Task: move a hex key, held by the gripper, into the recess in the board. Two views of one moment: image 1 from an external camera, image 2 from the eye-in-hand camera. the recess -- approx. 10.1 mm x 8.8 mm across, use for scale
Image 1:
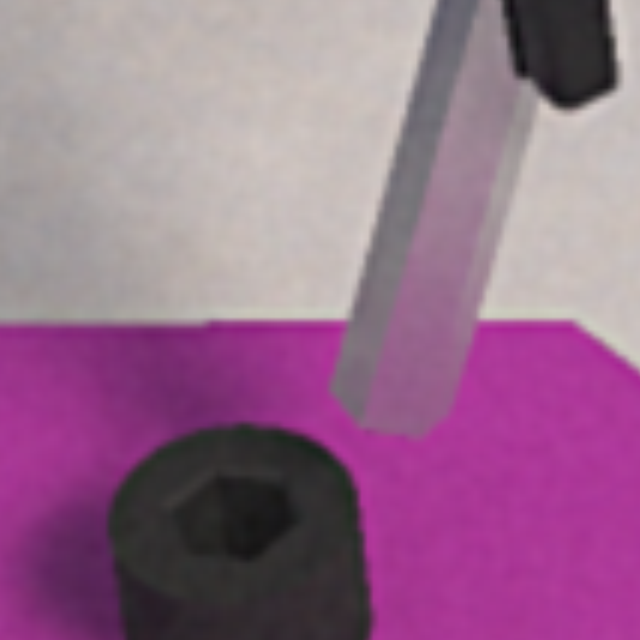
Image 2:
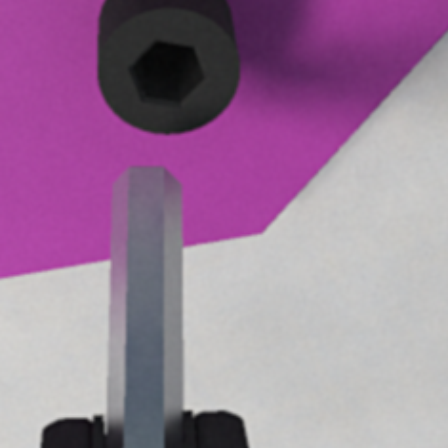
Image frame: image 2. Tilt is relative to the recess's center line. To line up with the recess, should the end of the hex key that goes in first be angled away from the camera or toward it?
away
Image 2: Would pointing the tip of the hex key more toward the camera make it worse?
Yes
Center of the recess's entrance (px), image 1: [233, 512]
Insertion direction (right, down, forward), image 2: [-0.06, -0.68, 0.73]
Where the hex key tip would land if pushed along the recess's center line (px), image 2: [146, 152]
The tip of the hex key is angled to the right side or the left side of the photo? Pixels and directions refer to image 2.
It is angled to the right side.
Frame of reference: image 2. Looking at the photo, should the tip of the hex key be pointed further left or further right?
It should be pointed further left.
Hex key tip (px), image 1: [388, 406]
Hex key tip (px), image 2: [147, 181]
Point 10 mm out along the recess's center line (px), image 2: [172, 114]
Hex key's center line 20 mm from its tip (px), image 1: [447, 195]
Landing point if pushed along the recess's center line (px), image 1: [396, 472]
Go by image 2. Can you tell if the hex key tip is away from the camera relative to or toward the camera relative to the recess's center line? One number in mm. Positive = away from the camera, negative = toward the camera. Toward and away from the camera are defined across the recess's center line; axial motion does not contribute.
12.4
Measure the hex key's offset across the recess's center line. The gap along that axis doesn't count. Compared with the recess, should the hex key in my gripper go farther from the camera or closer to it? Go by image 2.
It should go closer to the camera.
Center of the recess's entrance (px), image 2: [169, 74]
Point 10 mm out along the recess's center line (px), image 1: [220, 418]
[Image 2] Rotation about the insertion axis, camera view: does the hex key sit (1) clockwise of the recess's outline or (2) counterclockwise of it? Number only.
2
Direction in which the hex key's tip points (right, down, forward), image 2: [-0.02, -0.88, 0.47]
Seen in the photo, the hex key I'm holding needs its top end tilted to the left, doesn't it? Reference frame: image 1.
Yes
